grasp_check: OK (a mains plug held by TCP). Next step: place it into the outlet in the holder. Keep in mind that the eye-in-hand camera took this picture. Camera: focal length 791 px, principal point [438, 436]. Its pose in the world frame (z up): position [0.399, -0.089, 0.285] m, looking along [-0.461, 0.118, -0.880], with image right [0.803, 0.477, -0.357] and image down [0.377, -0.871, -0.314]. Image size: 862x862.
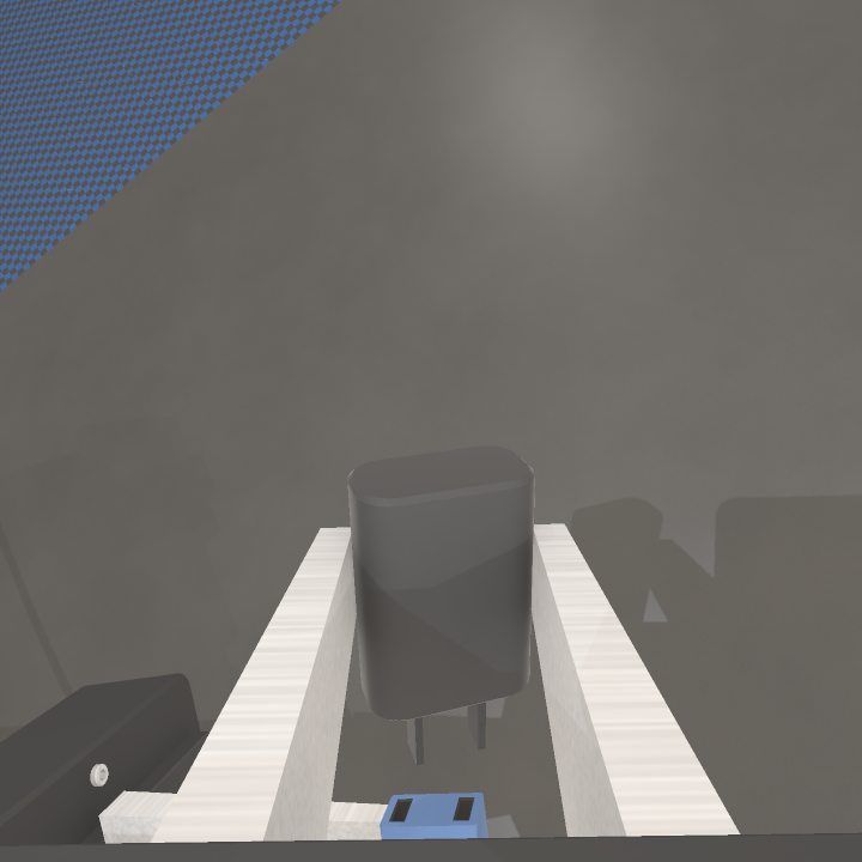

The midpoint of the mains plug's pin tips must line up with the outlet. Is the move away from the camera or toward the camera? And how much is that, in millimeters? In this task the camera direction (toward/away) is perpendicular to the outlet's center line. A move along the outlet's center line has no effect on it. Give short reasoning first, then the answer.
Tip at [446, 747], outlet at [432, 809]
Gap along the axis ≈ 11.1 mm
Pushed straight in, it lands at [453, 799]
Its miss has a component of 5.9 px away from the camera
Scale that way ≈ 2.75 px/mm
Offset = 5.9 / 2.75 = 2.1 mm
So: Toward, 2.1 mm
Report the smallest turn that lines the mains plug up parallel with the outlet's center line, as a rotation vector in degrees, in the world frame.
[-9, -11, 10]
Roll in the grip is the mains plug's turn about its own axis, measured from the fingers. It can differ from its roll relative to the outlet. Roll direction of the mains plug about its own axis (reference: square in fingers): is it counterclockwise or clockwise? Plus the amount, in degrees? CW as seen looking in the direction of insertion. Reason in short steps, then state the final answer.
Across its tip, its midline runs from [412, 755] to [480, 738]
Square in the fingers, that would run from [410, 747] to [482, 746]
So it's rolled about 18° counterclockwise
So: Counterclockwise, 18°
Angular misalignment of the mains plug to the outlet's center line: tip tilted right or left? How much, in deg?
Left, 5°
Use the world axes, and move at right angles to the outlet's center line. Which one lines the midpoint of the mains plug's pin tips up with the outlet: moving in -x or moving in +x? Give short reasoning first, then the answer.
Move right ≈ -4.4 mm, along [0.72, 0.60, -0.36]
Move away from the camera ≈ -2.1 mm, along [-0.54, 0.15, -0.83]
x: -4.4 × 0.72 + -2.1 × -0.54 = -2.0 mm
So: -x
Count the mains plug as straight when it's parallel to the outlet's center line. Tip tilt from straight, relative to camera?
17° away from the camera.
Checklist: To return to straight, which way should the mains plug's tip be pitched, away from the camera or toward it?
The tip should be pitched 17° toward the camera.
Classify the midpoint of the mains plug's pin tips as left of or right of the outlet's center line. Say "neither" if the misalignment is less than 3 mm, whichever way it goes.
Right
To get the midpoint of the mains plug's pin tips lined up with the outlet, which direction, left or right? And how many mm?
Left, 4.4 mm
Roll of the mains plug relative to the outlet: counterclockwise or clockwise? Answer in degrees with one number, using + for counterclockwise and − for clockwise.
27
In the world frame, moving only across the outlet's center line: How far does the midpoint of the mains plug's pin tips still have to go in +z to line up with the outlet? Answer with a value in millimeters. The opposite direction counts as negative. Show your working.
Move right ≈ -4.4 mm, along [0.72, 0.60, -0.36]
Move away from the camera ≈ -2.1 mm, along [-0.54, 0.15, -0.83]
z: -4.4 × -0.36 + -2.1 × -0.83 = 3.3 mm
So: 3.3
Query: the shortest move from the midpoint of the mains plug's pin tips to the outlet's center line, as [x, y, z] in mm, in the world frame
[-2.0, -3.0, 3.4]
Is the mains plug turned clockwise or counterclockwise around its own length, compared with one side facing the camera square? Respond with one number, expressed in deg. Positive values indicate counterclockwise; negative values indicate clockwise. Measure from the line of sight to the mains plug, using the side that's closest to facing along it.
17
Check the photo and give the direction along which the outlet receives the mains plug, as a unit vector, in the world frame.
[0.44, -0.79, -0.43]
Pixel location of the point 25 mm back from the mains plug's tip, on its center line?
[444, 642]
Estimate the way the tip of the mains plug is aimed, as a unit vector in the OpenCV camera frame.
[0.02, 0.93, 0.37]
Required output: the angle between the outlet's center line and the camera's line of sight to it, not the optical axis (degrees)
60°
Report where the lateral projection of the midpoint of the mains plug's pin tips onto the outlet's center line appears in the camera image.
[425, 755]
